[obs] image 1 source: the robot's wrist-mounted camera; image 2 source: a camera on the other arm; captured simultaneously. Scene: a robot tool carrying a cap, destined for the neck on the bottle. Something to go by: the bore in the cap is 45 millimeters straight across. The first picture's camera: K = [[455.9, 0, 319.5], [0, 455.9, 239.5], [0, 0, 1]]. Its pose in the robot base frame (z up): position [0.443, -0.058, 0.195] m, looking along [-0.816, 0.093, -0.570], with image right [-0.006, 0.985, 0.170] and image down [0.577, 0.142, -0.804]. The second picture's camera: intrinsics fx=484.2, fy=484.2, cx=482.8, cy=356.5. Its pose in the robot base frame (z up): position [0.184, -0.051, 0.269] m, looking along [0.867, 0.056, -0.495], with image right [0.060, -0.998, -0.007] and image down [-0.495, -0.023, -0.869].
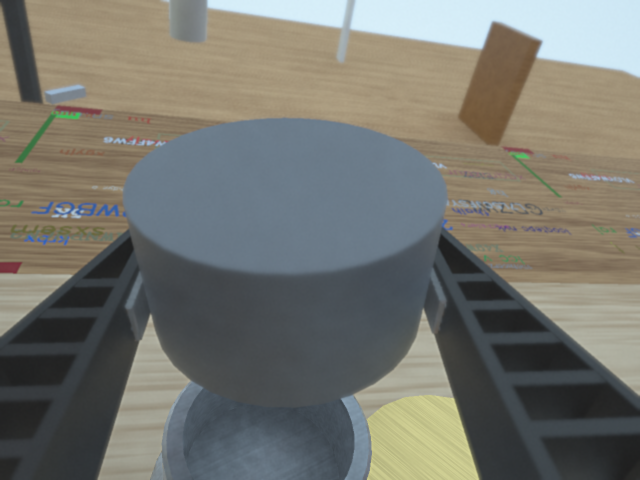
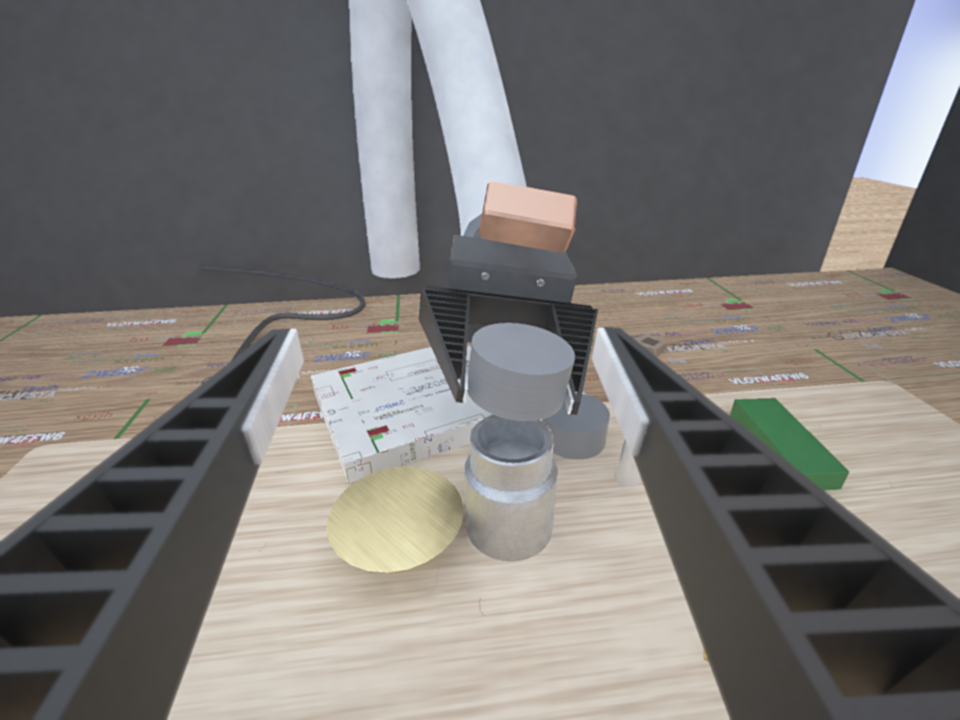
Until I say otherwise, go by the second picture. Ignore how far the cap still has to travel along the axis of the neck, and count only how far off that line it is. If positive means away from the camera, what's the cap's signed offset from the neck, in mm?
-7 mm
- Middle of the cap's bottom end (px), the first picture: (289, 294)
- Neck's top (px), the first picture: (271, 429)
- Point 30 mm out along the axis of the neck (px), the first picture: (289, 332)
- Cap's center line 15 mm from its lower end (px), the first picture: (289, 227)
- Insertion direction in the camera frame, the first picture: [-0.17, 0.80, 0.57]
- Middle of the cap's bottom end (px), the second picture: (514, 391)
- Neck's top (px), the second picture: (511, 435)
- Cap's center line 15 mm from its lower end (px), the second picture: (519, 364)
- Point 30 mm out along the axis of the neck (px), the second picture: (512, 388)
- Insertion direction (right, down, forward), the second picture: [0.01, 0.87, 0.50]
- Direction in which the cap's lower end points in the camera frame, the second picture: [-0.13, 0.86, 0.50]
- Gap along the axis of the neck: 33 mm
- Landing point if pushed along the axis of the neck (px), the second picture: (513, 443)
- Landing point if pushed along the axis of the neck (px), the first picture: (270, 402)
